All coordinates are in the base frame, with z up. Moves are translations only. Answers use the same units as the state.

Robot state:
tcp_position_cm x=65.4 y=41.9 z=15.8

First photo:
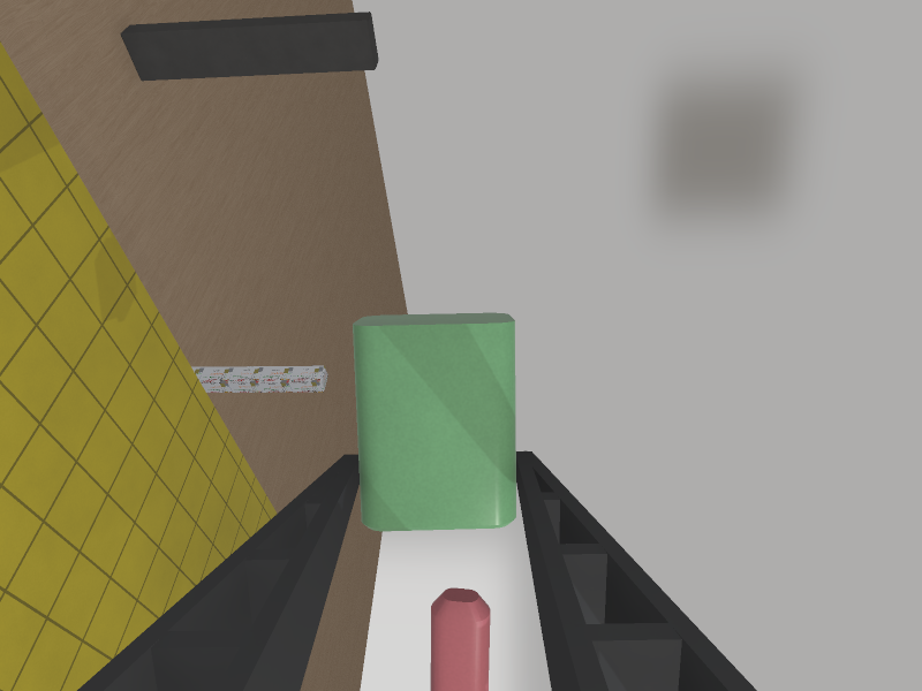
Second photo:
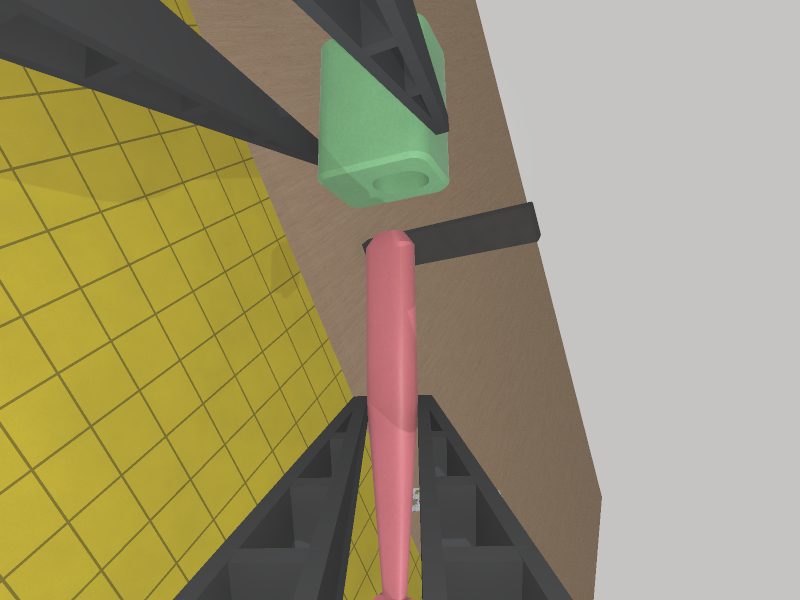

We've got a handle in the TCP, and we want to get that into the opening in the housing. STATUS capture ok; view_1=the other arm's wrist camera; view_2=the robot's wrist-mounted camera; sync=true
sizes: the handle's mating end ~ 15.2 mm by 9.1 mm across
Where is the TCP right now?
x=65.4 y=41.9 z=15.8
